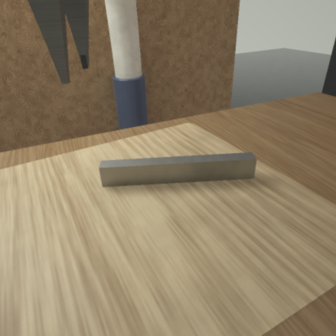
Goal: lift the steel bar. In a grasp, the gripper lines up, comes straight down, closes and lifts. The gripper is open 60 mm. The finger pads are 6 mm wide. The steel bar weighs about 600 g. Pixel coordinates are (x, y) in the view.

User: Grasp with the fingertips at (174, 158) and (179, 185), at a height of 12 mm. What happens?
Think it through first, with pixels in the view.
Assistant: Way in: clear.
The fingers overlap it by 14 mm from their tips.
Width at the pads: 16 mm
Once gripped, the pads press on it head-on.
Weight: about 600 g
Center of mass: (177, 169), 1 mm horizontally from the middle of where it's gripped
The pads can hold that.
Answer: It's held firmly, and lifts cleanly.
